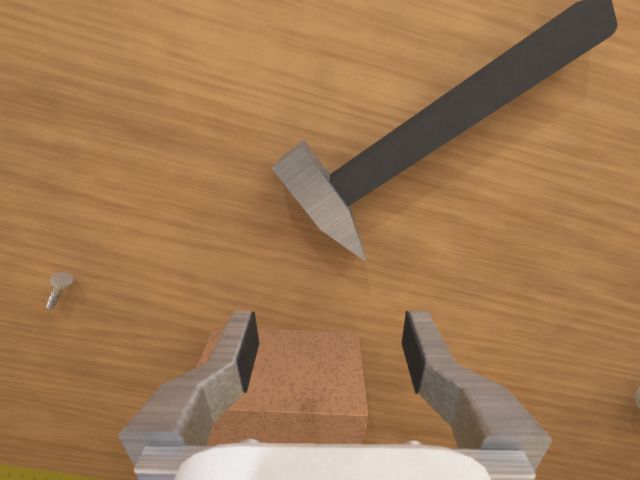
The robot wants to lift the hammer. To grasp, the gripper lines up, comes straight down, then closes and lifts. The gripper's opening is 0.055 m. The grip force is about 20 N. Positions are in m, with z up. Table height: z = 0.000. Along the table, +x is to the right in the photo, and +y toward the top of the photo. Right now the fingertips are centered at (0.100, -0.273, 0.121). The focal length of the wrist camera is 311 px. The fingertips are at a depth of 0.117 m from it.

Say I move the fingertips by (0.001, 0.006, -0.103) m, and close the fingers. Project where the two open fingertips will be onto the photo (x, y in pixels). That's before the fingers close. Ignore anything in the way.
(289, 209) and (372, 208)

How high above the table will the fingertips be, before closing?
0.018 m

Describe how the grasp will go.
It's held firmly, and lifts cleanly.
